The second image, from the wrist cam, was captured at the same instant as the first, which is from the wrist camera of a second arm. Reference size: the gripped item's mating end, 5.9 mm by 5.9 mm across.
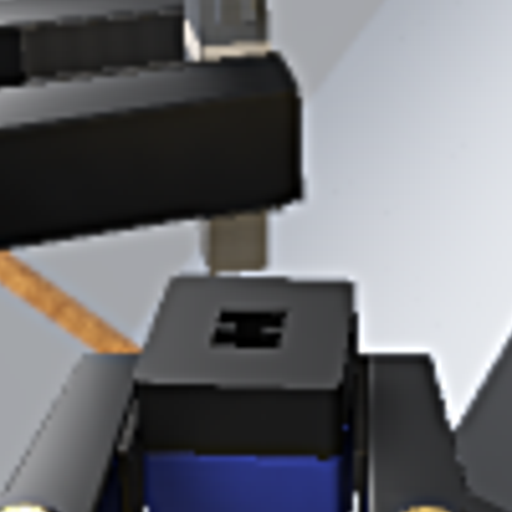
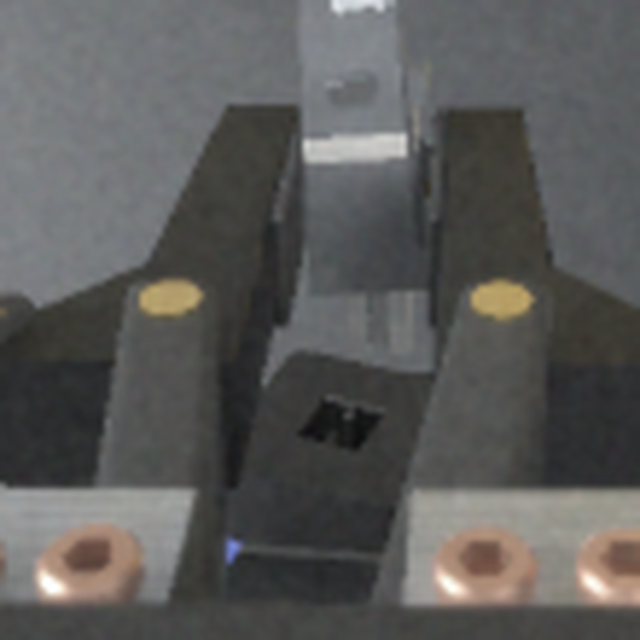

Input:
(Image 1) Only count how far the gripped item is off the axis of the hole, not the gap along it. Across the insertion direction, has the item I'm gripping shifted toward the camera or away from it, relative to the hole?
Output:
It has shifted toward the camera.
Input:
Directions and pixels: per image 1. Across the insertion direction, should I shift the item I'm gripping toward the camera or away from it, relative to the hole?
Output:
I should shift it away from the camera.
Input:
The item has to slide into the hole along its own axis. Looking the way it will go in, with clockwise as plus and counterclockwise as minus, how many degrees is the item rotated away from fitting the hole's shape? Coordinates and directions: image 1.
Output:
-20°
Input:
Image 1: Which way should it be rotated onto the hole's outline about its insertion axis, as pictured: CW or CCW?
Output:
CW
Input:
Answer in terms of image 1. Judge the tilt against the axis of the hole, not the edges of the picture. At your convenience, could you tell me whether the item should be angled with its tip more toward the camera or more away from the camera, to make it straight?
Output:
Away
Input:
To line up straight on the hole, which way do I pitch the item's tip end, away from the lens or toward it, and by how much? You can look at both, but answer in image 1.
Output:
Away from the lens, 4°
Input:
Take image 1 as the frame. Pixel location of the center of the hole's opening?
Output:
(250, 328)
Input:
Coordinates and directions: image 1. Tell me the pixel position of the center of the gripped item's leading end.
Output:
(233, 260)
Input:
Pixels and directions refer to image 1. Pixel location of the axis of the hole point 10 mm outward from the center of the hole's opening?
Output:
(245, 244)
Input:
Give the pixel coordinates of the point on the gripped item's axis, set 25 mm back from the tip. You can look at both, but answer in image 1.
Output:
(224, 14)
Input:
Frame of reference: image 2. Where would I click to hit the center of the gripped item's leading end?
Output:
(383, 341)
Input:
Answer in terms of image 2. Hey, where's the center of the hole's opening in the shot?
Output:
(341, 423)
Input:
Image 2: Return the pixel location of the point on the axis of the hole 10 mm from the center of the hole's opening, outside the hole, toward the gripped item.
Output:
(339, 338)
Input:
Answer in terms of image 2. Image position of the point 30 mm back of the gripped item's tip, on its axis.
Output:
(355, 61)
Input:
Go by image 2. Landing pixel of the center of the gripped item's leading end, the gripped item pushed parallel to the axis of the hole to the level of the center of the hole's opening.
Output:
(385, 435)
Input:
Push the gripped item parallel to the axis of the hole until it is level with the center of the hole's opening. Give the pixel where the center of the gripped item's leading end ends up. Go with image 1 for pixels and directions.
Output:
(239, 354)
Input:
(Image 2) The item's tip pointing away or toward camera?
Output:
toward
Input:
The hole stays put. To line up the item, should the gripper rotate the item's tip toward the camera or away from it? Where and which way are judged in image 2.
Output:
Rotate the tip 2° away from the camera.
